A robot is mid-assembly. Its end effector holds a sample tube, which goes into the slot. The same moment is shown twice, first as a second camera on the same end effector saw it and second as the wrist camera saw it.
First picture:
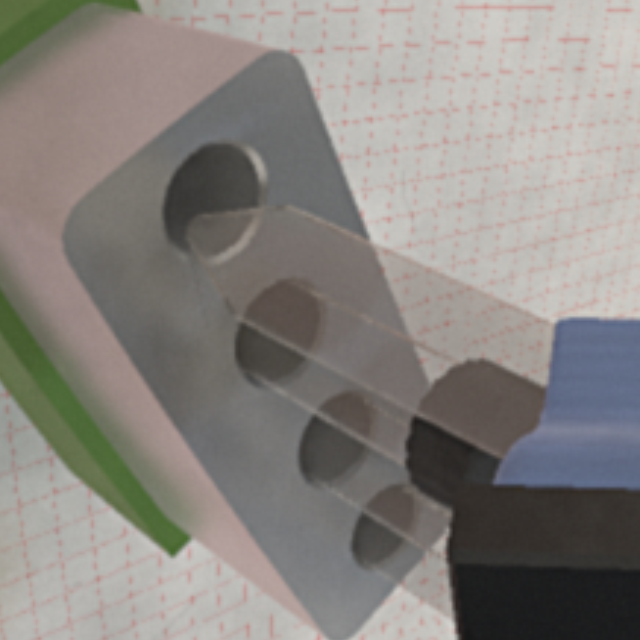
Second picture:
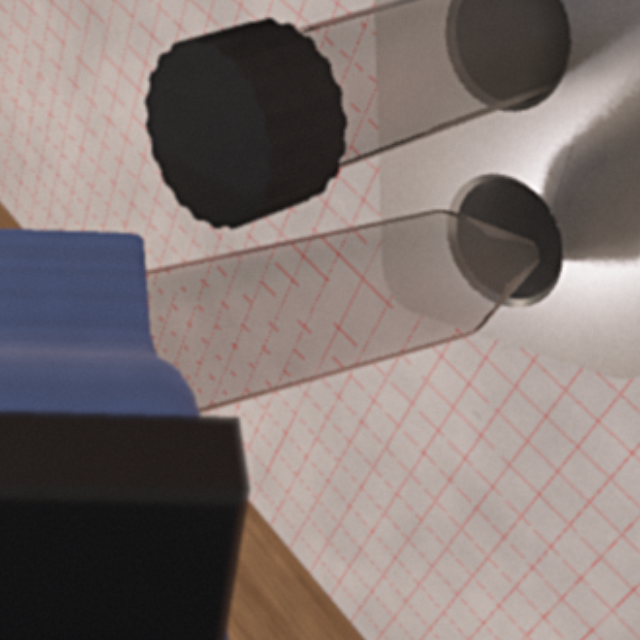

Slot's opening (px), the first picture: (216, 202)
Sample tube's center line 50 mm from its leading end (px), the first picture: (448, 352)
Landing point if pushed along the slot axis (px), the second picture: (536, 250)

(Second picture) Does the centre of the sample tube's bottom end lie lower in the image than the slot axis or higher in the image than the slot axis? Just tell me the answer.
Lower

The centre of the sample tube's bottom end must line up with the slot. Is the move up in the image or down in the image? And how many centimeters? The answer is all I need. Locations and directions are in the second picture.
Up, 0.32 cm
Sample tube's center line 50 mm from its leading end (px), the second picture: (250, 322)
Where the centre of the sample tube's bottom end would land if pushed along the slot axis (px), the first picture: (189, 225)
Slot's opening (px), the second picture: (502, 241)
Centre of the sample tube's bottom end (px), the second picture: (526, 254)

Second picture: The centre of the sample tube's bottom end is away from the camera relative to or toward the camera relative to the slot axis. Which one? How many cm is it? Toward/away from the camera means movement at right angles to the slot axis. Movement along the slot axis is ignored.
Toward, 0.48 cm

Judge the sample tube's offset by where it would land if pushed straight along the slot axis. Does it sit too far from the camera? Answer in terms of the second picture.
No.
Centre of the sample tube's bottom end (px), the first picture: (197, 229)
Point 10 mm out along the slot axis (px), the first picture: (253, 219)
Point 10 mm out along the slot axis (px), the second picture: (457, 262)

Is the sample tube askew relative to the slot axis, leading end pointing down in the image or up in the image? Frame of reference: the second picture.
Down

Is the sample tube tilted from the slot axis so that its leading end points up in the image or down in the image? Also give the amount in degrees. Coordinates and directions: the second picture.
Down, 8°
